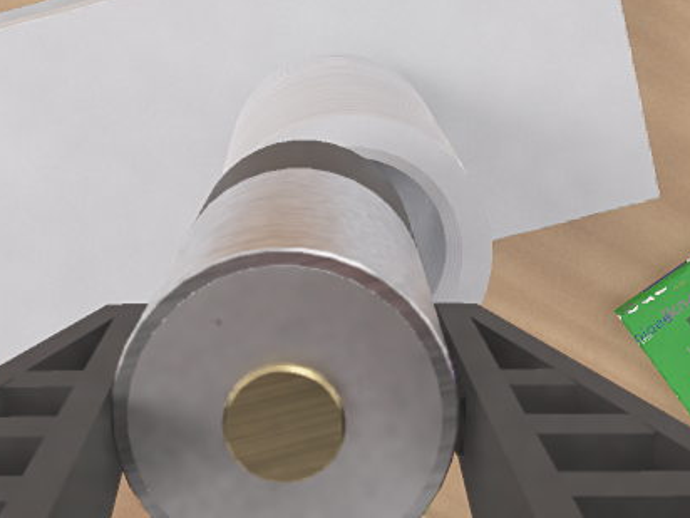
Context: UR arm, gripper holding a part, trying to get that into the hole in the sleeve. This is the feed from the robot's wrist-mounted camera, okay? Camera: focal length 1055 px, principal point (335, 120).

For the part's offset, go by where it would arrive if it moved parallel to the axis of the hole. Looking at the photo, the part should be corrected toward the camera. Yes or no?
No
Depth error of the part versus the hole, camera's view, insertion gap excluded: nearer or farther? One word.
nearer
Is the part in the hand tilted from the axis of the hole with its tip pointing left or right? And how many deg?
right, 2°
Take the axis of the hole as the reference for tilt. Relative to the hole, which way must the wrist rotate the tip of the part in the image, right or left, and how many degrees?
Left, 2 degrees
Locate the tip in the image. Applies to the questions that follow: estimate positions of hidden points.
(304, 244)
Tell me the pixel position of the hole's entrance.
(349, 256)
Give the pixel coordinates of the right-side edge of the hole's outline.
(448, 247)
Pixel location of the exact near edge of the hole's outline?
(341, 161)
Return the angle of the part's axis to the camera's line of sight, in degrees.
15°
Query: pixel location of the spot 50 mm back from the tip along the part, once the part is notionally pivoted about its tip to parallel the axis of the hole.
(309, 462)
